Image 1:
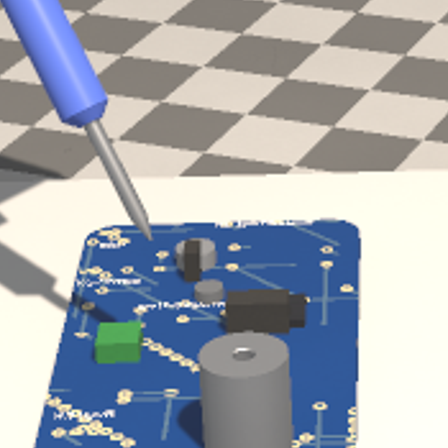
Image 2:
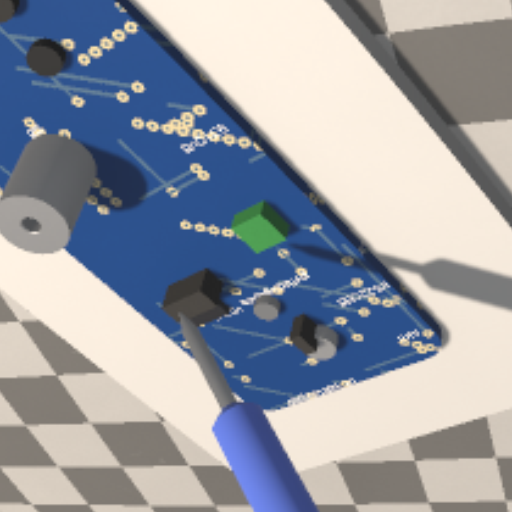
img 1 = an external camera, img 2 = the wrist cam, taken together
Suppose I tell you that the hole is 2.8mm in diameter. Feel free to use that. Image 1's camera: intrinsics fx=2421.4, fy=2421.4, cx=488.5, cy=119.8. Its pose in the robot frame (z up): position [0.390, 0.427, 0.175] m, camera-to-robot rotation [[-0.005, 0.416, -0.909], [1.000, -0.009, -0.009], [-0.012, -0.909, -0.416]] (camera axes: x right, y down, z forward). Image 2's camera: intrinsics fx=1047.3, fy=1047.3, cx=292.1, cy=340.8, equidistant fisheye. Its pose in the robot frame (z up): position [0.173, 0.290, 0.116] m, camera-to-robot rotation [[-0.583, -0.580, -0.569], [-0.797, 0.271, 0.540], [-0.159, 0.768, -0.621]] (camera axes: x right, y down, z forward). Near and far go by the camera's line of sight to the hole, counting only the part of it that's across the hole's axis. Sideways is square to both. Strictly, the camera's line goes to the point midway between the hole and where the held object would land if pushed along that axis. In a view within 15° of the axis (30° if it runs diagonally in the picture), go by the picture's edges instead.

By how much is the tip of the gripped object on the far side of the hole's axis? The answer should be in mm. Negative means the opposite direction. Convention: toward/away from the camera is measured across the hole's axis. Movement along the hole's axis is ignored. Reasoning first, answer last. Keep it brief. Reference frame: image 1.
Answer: Image 1: tip at (151,240), hole at (243,354)
Image 2: tip at (180,313), hole at (31,225)
Let g be the gap along the axis, d the offset away from image 1's camera, and s the offset to the right in image 1
s ≈ -10.9 mm
In image 1 it looks 16.0 mm out along the axis: 0.87 g + 0.5 d + 0.01 s = 16.0
In image 2 it looks 23.6 mm across the axis (right is positive): 0.95 d - 0.31 s = 23.6
Solving: g = 6.3 mm, d = 21.3 mm
Answer: +21.3
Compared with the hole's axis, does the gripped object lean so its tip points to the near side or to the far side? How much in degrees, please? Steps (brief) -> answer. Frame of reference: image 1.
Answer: If it were straight, the gripped object would be seen about 63° from end-on
It's seen about 90° from end-on
Its rear end leans 90 - 63 = 27° to the far side, so its tip points to the near side
Answer: 27° to the near side
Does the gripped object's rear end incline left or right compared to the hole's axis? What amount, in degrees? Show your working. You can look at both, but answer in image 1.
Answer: Tip at (151,240)
30 mm back along its center line: (49,40)
If it were straight, that would be at (134,33)
The difference has a component of 89.5 px left
At about 7.73 px/mm, that's 89.5 / 7.73 = 11.6 mm
Its rear end leans asin(11.6 / 30) = 23° that way, so its tip points right
Answer: 23° left
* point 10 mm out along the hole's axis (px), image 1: (239,285)
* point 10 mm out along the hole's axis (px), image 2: (7,277)
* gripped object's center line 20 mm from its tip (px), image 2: (239,423)
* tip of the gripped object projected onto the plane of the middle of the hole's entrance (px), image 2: (190,279)
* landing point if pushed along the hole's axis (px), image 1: (154,282)
